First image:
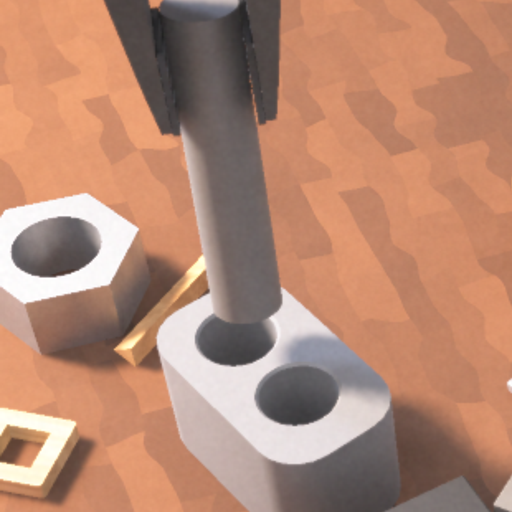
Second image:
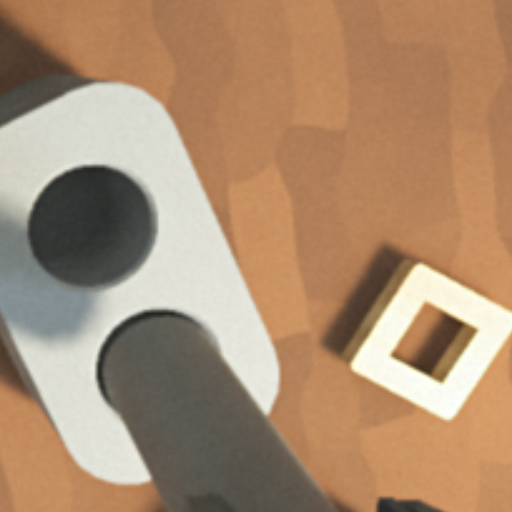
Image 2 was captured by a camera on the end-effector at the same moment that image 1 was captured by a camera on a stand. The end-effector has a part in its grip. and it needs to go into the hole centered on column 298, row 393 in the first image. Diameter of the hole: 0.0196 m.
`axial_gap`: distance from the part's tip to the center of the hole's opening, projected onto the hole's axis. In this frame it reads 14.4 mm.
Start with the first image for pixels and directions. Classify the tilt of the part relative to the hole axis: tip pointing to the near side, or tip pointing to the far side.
Near side
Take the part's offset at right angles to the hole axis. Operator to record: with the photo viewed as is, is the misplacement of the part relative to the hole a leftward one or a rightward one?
Leftward
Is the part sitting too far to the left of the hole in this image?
Yes
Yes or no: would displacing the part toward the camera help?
Yes
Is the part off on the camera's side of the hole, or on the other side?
the other side
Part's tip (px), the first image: (247, 303)
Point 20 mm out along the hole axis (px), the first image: (288, 337)
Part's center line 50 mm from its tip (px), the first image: (218, 124)
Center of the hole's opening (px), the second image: (91, 227)
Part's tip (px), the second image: (160, 368)
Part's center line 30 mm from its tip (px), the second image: (220, 466)
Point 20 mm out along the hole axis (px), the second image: (124, 249)
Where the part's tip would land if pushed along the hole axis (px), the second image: (133, 344)
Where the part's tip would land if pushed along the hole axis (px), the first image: (255, 343)
